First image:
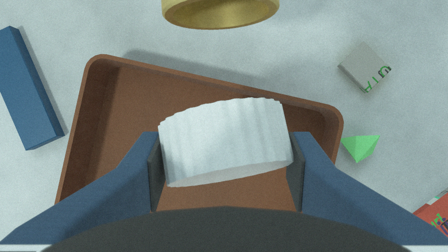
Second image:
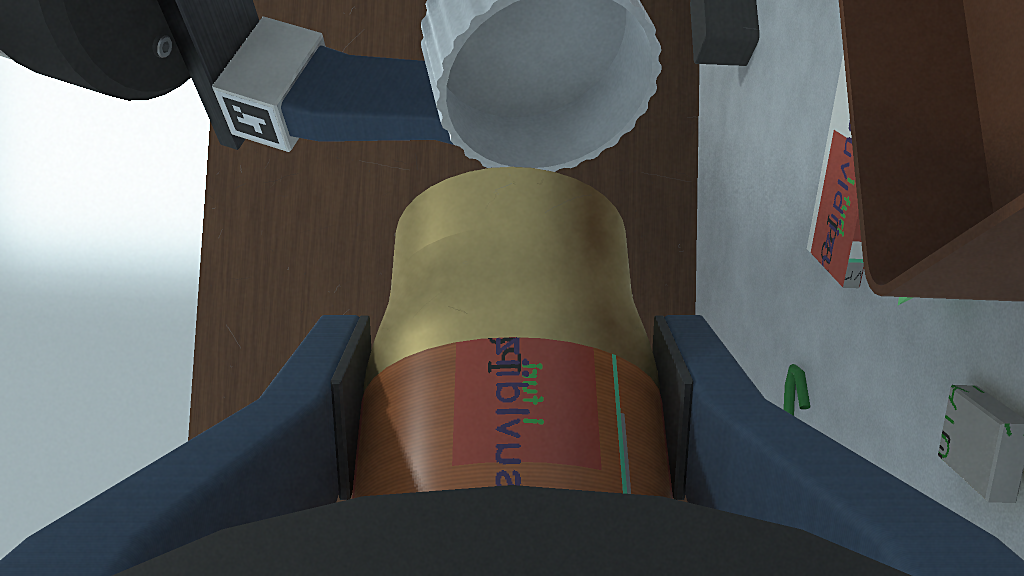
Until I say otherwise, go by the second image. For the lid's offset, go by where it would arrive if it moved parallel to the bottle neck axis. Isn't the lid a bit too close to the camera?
Yes
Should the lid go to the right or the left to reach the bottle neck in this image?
The left
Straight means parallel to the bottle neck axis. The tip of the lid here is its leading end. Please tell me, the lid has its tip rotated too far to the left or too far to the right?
Too far to the right.
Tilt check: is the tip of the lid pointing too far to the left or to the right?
right
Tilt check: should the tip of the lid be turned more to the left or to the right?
left
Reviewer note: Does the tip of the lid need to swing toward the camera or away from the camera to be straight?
The tip needs to swing 6° away from the camera.
